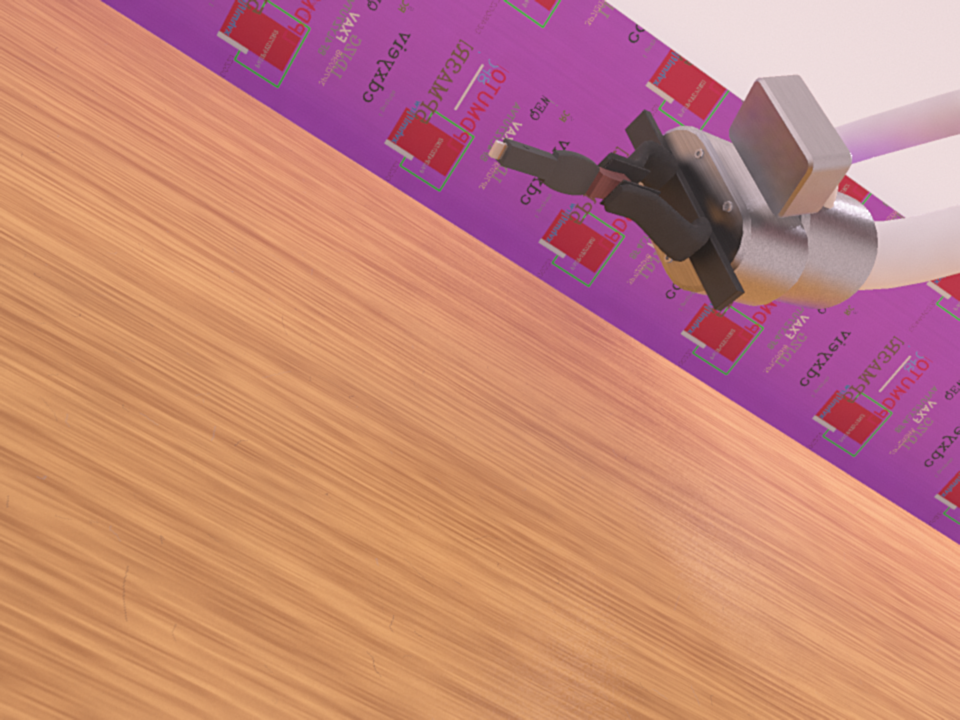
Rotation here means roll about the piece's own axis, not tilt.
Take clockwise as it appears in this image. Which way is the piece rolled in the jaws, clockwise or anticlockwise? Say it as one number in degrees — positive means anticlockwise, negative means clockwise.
17

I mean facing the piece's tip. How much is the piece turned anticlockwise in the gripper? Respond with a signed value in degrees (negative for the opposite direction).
17
